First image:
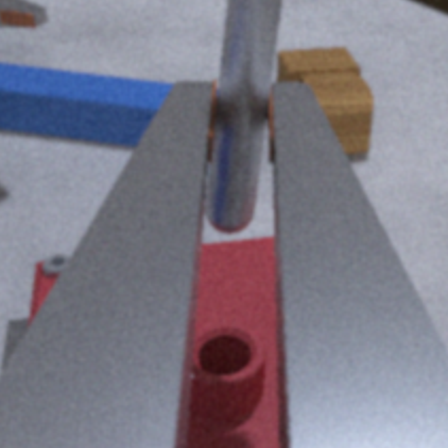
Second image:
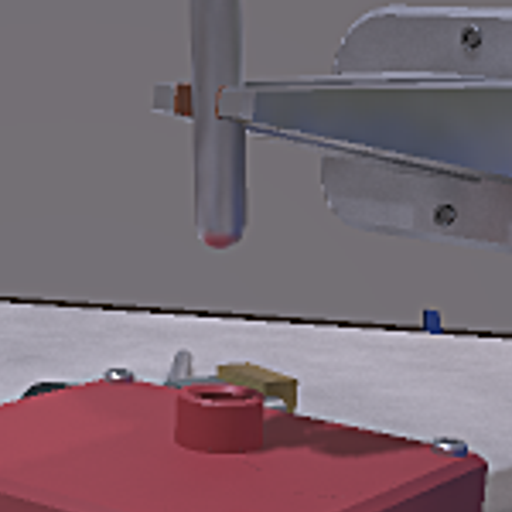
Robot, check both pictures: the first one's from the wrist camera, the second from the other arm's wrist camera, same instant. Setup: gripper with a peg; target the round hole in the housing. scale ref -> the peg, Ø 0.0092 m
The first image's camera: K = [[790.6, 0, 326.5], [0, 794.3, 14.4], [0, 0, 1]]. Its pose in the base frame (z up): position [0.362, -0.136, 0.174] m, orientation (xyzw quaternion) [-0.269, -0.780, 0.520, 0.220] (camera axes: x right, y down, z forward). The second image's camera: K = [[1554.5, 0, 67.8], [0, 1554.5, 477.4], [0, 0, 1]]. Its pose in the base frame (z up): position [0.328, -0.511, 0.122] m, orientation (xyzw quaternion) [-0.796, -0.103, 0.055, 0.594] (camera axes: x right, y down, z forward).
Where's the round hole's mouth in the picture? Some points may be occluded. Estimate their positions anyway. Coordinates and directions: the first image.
(224, 350)

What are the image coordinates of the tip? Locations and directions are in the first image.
(227, 229)

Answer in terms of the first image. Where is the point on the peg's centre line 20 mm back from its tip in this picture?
(239, 133)

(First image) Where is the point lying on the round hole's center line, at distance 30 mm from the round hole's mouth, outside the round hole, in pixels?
(227, 221)

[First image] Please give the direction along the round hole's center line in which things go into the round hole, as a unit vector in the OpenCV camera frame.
[-0.06, 0.93, 0.36]

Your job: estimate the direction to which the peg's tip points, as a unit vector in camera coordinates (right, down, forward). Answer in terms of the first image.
[-0.14, 0.94, 0.32]

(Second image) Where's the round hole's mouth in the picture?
(221, 393)

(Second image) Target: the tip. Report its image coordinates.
(221, 248)

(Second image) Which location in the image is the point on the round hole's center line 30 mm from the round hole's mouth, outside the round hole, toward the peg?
(232, 228)

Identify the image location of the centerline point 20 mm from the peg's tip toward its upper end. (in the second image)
(219, 132)

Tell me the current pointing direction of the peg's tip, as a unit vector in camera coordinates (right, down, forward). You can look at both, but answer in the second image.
[0.05, 0.97, 0.25]

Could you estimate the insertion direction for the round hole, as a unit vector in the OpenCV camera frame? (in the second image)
[-0.04, 0.96, 0.29]

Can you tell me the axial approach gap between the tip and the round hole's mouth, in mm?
26.6

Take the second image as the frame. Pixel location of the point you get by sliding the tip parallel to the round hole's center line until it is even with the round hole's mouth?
(212, 394)

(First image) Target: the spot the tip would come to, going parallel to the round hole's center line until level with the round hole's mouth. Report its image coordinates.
(225, 341)

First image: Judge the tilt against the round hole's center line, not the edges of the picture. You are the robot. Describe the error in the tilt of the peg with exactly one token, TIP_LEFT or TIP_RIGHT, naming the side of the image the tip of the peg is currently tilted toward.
TIP_LEFT

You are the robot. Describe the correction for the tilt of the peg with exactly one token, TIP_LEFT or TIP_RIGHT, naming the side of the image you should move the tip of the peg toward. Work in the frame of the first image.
TIP_RIGHT

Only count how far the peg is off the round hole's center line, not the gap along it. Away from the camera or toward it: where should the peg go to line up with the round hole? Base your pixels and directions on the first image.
Toward it

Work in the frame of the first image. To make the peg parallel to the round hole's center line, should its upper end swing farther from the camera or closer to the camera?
closer

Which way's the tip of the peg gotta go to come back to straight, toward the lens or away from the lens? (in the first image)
Away

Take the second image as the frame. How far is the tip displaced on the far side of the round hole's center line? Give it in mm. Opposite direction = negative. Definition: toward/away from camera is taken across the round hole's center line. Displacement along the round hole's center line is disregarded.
-1.7

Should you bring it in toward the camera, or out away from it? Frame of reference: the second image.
Out away from it
